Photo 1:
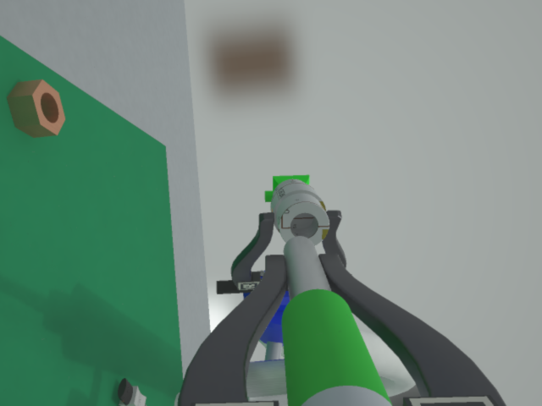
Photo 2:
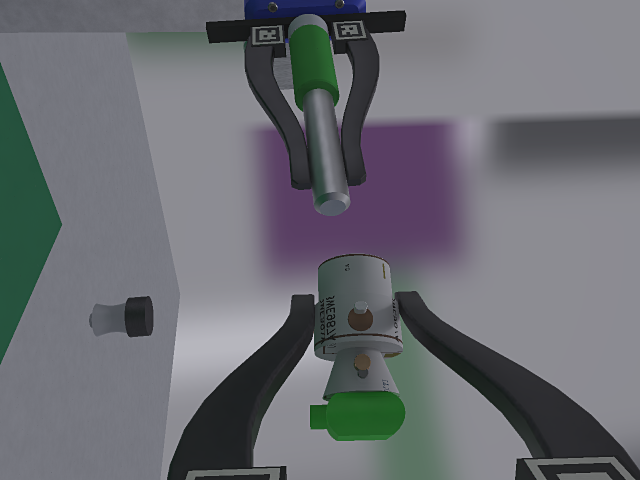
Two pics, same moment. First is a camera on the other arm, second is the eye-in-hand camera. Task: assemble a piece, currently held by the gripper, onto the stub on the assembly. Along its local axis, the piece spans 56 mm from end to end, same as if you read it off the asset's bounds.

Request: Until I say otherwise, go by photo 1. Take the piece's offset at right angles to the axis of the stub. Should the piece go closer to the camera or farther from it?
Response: Farther
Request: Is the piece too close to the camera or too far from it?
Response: Too close
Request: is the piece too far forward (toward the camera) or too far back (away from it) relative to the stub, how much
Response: too far forward, 2 mm
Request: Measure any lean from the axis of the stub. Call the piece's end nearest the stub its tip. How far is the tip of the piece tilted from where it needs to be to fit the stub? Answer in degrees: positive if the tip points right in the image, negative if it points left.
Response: +2.2°
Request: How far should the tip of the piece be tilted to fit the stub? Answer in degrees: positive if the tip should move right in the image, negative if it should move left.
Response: -2.2°
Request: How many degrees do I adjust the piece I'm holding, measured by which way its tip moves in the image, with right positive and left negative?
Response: -2.2°
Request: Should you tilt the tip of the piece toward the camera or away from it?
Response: toward
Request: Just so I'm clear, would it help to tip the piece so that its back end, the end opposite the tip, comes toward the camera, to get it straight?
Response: No
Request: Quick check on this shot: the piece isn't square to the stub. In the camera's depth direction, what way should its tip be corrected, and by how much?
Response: Toward the camera, 7.9°
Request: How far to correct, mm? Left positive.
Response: 6 mm
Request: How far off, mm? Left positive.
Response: -6 mm
